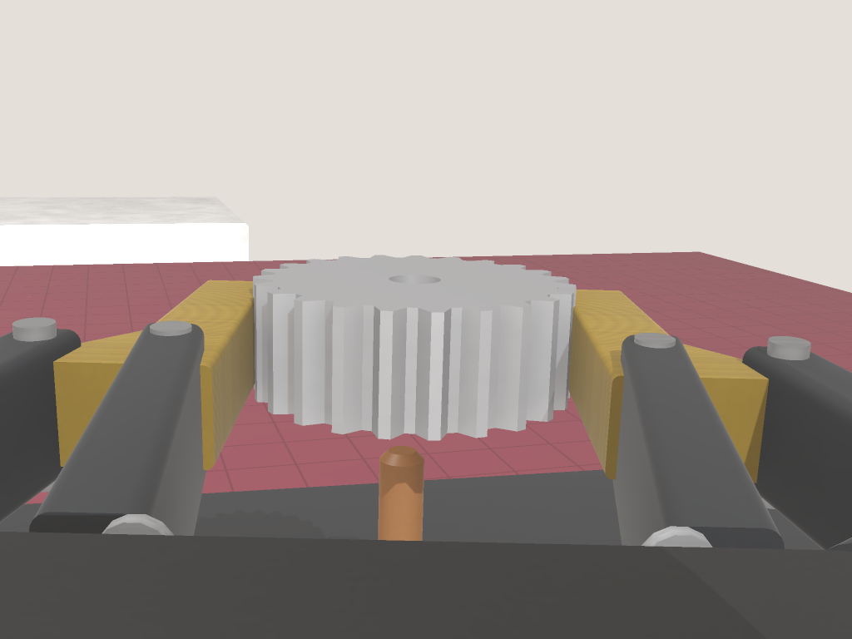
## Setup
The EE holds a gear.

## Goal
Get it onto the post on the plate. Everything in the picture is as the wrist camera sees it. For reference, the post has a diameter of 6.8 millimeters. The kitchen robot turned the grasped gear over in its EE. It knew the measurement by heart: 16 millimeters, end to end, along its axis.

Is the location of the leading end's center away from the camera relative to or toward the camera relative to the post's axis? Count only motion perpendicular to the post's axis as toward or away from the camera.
toward

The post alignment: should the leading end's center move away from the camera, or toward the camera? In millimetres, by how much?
4.5 mm away

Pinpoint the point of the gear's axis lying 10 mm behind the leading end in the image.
x=413, y=321

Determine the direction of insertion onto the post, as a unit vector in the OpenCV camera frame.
[-0.03, 0.98, 0.21]

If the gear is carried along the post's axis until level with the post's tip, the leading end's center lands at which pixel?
x=410, y=460

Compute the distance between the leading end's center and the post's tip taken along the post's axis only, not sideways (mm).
10.8

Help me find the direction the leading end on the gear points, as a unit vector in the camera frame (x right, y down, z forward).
[-0.03, 0.98, 0.21]

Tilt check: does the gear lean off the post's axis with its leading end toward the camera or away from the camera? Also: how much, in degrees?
0 deg

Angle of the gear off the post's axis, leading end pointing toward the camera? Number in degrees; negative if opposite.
0

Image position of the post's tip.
x=402, y=450

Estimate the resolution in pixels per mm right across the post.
6.7

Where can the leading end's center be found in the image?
x=412, y=389

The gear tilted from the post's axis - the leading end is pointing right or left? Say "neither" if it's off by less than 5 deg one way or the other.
neither

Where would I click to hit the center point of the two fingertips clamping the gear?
x=413, y=325

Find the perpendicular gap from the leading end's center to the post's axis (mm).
4.6
